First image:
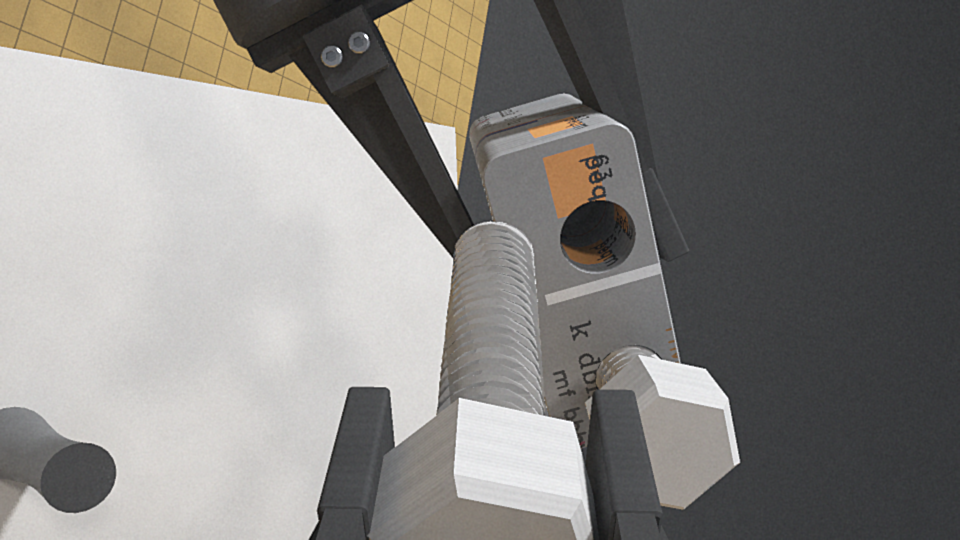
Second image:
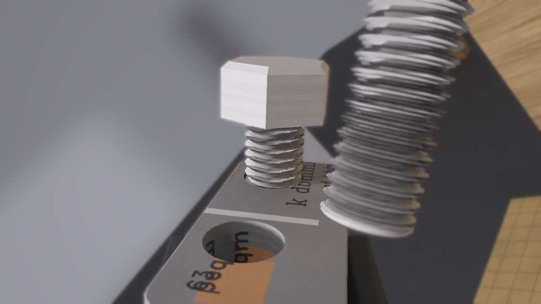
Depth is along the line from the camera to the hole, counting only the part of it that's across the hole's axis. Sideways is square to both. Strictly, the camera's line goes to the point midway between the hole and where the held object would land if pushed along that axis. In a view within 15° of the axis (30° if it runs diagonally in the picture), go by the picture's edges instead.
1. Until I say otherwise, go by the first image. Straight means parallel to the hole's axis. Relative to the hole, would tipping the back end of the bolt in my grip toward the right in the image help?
Yes
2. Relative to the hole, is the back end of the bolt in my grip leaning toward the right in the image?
No
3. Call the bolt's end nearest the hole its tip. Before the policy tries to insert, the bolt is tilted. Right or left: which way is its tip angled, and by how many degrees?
Right, 10.1 degrees
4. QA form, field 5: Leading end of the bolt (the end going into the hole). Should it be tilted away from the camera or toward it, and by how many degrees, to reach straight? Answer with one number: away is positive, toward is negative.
9.5°
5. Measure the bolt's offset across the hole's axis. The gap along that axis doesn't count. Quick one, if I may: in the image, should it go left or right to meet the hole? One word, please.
right
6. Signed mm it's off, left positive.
25.6 mm
